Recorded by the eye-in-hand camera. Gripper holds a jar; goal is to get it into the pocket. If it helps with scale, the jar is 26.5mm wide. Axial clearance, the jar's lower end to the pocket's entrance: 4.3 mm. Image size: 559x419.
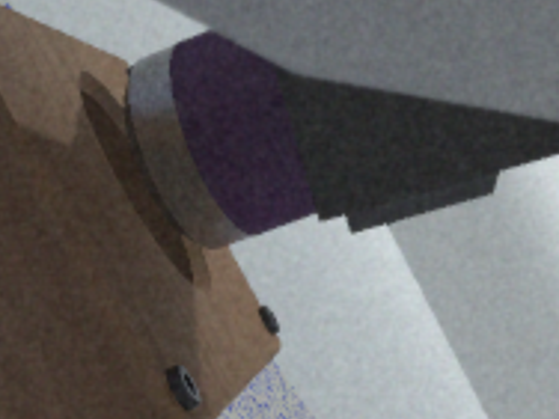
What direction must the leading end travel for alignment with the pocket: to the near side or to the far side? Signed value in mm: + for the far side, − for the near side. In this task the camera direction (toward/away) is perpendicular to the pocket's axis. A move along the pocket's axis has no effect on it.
1.9

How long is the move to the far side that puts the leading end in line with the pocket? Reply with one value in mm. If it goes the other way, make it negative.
1.9

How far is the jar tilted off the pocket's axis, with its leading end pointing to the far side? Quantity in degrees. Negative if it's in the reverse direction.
11

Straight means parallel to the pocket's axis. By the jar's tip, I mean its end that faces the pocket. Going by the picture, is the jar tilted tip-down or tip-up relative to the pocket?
tip-up

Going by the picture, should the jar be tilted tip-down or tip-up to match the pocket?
tip-down

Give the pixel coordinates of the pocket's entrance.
(147, 182)

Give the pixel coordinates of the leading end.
(168, 159)

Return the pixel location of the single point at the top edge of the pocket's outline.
(90, 83)

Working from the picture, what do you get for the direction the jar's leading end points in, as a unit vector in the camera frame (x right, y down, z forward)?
[-0.92, 0.31, 0.25]

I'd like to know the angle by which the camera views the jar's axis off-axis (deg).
70

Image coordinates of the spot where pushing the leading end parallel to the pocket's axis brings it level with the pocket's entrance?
(140, 175)
